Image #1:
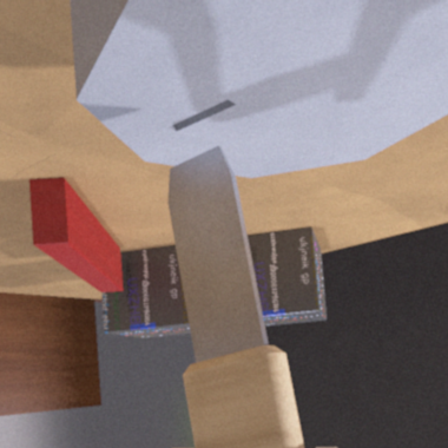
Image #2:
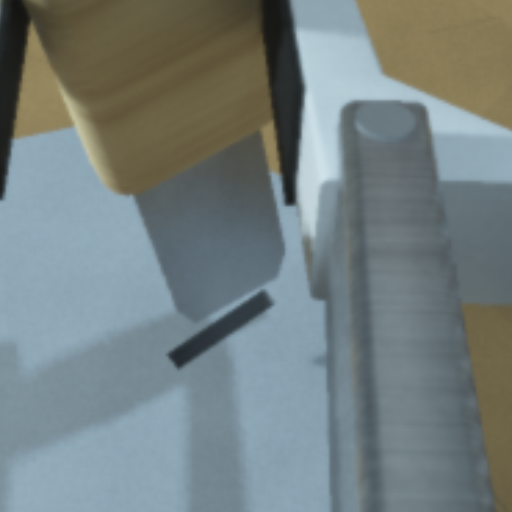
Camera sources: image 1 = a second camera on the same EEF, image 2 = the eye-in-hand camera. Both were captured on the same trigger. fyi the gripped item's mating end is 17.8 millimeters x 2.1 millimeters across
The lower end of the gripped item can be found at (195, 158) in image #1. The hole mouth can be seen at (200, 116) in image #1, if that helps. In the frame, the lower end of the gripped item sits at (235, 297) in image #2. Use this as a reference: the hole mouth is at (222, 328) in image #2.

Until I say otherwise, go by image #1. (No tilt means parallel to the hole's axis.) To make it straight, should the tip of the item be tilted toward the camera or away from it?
The tip should be tilted 5.4° toward the camera.
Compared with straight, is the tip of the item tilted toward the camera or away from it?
The tip is tilted 5.4° away from the camera.
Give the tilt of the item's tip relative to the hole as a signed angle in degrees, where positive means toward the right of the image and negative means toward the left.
-5.9°
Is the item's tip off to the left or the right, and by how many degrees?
The left, 5.9°
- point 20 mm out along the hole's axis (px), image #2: (218, 261)
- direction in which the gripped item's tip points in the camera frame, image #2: [0.21, 0.60, 0.77]
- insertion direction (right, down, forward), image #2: [0.10, 0.67, 0.73]
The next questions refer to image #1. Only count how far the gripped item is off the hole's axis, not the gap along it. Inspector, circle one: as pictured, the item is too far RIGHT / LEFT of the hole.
Left
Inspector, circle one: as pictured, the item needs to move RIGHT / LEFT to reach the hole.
Right
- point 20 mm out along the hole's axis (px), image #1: (207, 199)
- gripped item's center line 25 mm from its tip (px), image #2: (212, 219)
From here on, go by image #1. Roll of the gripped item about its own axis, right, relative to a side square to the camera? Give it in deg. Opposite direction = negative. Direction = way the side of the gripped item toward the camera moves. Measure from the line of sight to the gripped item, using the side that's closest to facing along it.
-28.8
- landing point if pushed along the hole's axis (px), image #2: (236, 329)
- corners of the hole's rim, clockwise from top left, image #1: (167, 127), (228, 99), (236, 104), (176, 131)
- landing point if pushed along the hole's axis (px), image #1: (191, 116)
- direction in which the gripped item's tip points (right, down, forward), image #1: [-0.19, -0.97, 0.13]
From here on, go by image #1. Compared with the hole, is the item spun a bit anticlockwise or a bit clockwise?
clockwise
